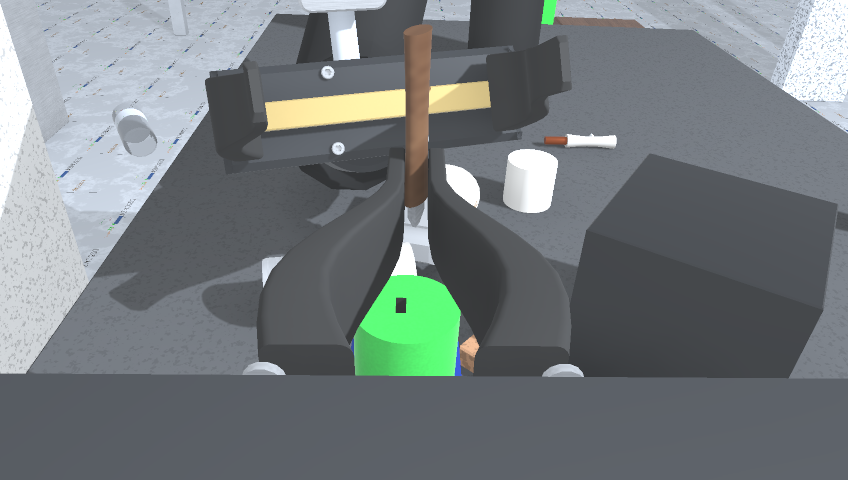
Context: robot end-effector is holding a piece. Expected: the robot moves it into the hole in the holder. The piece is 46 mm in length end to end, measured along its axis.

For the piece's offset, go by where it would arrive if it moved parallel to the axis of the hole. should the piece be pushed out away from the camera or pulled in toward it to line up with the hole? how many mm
pushed out away from the camera, 2 mm
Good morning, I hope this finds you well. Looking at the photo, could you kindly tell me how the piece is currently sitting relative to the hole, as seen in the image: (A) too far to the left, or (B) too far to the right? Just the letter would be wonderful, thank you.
B
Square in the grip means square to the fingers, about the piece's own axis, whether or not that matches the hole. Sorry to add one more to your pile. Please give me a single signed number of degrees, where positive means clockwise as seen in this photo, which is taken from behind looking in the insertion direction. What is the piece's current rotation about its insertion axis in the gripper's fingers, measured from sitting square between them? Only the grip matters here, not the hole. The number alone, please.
22
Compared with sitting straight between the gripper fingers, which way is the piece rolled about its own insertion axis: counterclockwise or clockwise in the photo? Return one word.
clockwise
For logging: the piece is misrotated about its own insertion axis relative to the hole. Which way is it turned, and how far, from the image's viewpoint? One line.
clockwise 22 degrees
